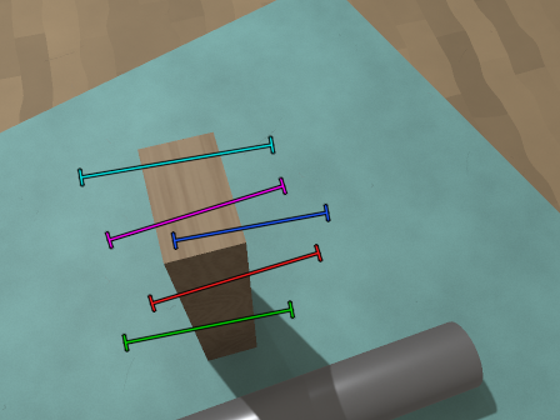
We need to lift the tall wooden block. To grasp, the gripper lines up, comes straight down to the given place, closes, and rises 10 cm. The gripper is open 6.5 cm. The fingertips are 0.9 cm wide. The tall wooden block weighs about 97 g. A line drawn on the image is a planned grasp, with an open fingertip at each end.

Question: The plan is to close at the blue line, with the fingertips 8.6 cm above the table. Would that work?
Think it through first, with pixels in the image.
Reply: Open fingertips: (174, 240) and (326, 212)
Way in: a finger hits the tall wooden block at (154, 195).
Answer: No
